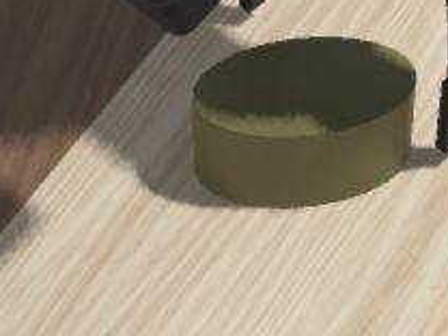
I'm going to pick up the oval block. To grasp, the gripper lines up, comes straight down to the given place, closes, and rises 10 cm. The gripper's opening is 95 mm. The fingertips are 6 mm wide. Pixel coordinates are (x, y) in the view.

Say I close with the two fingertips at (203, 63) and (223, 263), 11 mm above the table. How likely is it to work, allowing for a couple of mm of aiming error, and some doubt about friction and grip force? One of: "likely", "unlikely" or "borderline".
borderline
